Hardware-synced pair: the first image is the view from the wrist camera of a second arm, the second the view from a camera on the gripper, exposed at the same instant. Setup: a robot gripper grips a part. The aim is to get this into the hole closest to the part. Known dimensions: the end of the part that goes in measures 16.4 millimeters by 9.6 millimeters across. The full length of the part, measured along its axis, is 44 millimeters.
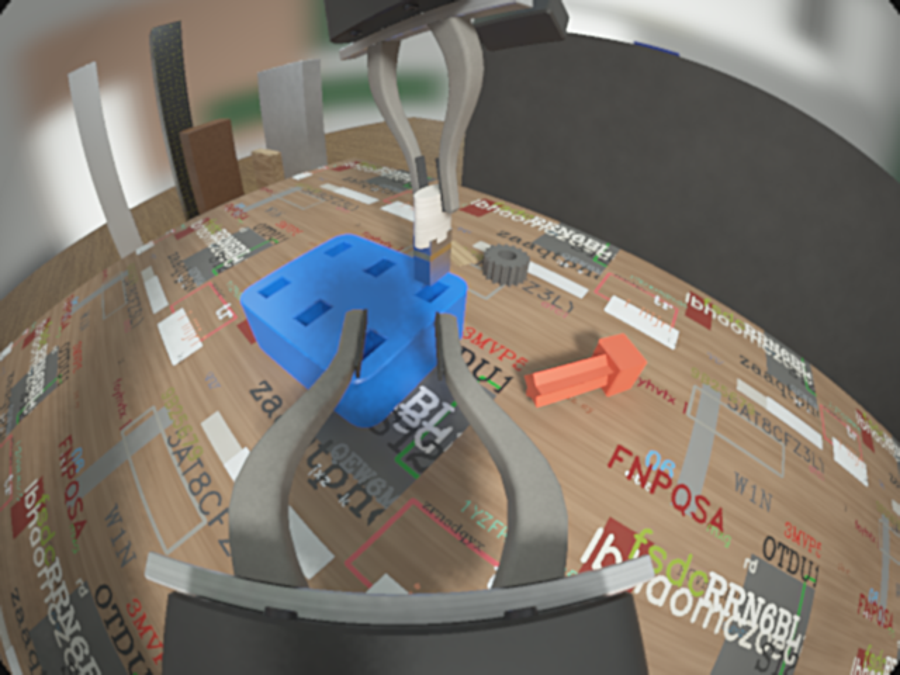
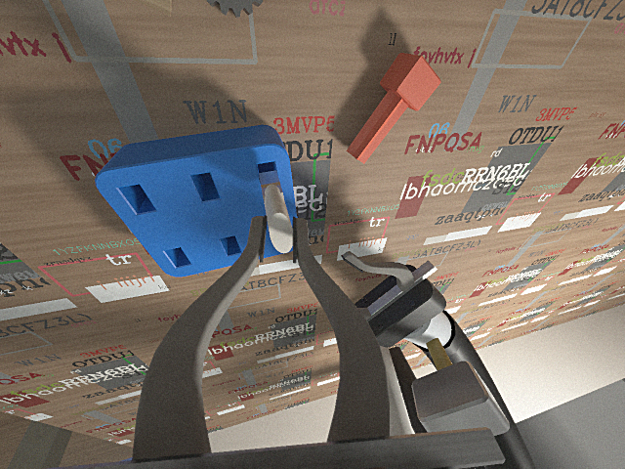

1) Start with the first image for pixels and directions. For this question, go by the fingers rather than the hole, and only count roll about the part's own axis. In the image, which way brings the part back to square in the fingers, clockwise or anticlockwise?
clockwise
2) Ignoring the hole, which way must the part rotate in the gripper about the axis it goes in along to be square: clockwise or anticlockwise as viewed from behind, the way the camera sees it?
clockwise
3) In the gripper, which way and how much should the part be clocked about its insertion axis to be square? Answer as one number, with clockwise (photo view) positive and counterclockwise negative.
11°
